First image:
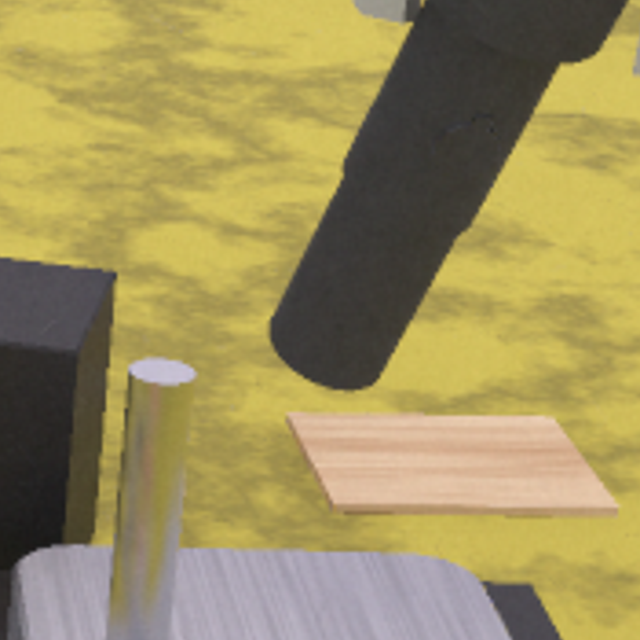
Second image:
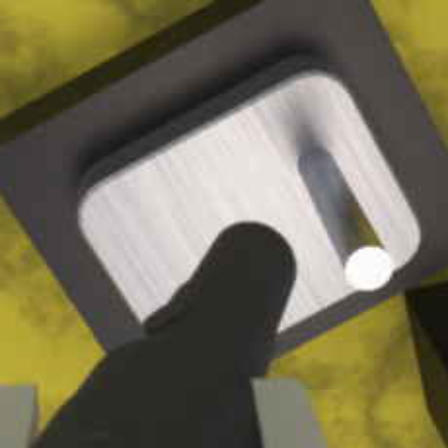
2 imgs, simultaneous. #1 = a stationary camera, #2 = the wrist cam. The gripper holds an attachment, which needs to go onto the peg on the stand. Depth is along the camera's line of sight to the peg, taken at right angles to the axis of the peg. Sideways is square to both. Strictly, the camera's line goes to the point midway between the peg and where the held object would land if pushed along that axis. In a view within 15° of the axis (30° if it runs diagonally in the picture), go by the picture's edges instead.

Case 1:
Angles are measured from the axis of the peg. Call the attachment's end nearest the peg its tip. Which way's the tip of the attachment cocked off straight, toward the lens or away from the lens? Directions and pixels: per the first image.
Away
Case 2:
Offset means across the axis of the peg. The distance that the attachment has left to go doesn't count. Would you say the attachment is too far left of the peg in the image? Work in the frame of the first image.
No
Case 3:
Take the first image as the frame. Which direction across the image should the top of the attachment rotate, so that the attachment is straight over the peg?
Left
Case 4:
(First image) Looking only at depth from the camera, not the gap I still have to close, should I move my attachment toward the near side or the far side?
Toward the far side.
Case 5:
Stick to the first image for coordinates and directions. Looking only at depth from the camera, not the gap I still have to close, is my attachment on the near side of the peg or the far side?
It's on the near side.
